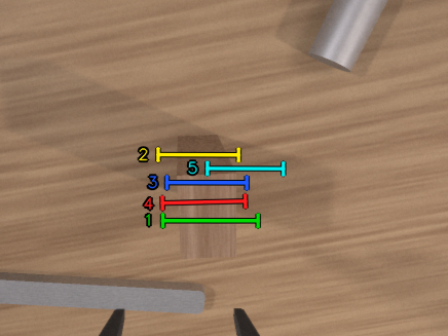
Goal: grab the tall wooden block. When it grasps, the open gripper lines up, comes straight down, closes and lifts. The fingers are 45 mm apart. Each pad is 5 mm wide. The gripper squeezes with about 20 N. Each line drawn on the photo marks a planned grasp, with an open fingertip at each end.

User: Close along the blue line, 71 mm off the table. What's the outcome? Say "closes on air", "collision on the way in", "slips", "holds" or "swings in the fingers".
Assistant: holds
